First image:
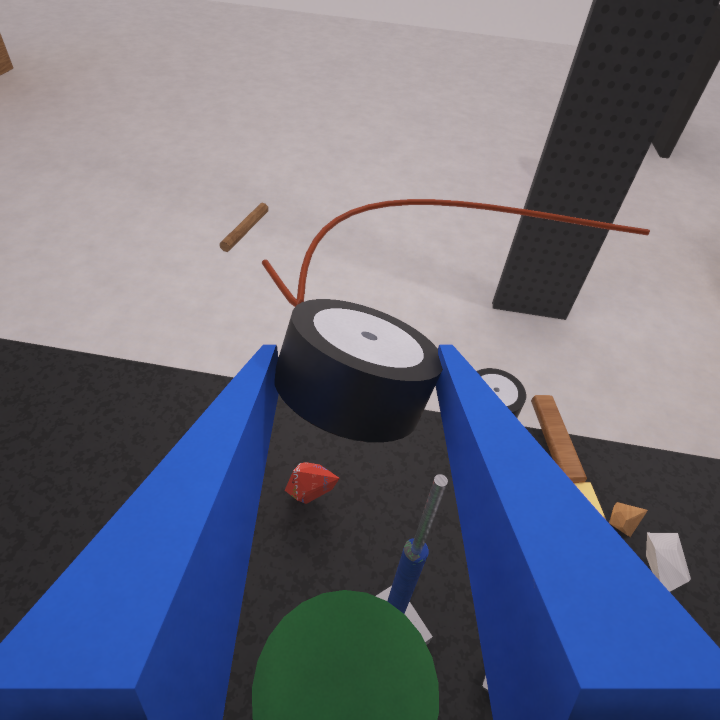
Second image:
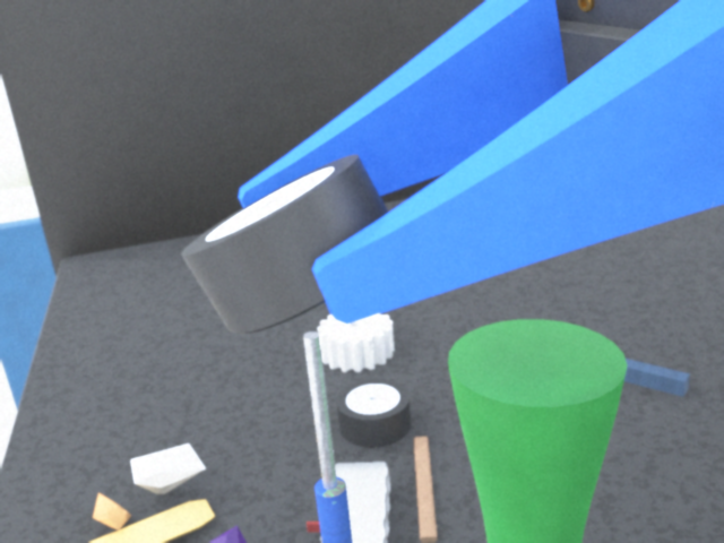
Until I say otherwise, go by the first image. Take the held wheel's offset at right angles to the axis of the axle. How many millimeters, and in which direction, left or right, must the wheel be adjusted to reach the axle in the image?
33.2 mm, right

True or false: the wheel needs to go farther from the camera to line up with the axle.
False

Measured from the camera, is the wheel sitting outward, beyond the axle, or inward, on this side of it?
Outward

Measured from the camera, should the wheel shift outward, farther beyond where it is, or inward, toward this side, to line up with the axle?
Inward

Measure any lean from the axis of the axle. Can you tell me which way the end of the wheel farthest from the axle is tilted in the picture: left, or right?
Right

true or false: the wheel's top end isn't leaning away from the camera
false

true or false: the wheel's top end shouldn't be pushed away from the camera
true

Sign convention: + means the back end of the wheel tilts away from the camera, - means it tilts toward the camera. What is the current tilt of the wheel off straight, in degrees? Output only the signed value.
+22
